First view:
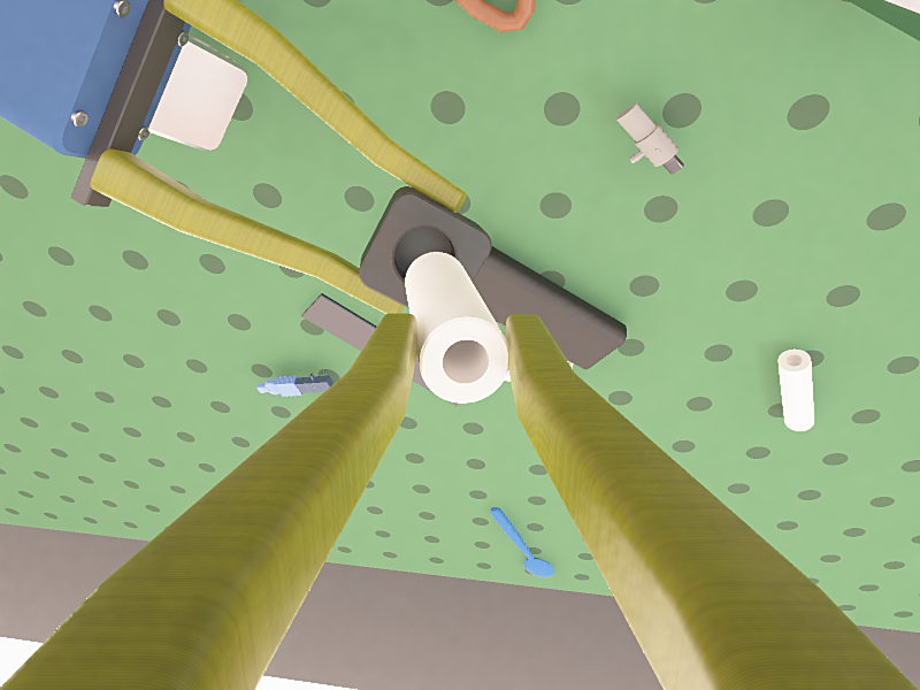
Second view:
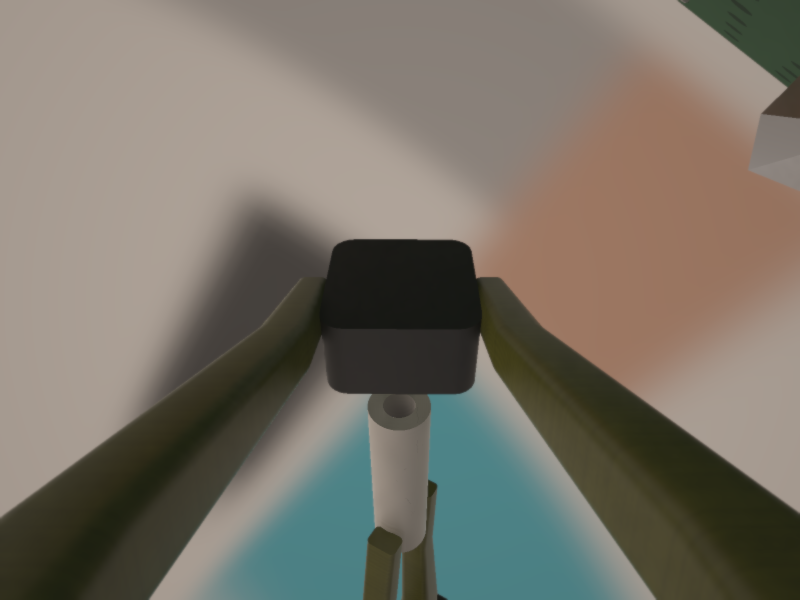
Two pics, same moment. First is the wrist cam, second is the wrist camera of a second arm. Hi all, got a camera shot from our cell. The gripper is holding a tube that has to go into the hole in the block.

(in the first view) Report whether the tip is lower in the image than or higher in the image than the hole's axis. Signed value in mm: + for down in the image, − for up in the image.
1.9
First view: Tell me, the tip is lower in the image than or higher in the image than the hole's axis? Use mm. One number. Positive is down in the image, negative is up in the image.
1.9
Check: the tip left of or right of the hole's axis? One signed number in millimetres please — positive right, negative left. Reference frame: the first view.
1.3
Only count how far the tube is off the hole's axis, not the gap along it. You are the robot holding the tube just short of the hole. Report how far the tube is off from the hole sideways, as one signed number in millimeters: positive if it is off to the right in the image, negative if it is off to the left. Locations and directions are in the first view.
+1.3 mm
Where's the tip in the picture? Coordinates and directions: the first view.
x=436, y=282
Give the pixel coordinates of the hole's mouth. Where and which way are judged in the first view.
x=425, y=258
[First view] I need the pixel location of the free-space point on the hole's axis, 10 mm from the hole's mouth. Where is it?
x=427, y=265
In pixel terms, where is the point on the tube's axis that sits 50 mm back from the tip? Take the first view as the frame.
x=460, y=348
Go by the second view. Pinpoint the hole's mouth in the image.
x=403, y=345
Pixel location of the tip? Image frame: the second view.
x=399, y=405
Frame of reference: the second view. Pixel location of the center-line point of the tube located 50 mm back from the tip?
x=400, y=516
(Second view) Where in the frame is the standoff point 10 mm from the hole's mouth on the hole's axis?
x=403, y=377
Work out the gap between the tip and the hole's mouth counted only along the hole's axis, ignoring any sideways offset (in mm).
21.7 mm
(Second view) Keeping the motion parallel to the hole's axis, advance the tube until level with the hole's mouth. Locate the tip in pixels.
x=398, y=339
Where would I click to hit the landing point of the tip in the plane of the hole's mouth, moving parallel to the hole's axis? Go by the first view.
x=429, y=264
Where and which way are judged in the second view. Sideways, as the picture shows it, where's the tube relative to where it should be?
Too far left
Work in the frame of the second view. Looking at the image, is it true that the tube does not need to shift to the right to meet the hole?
No
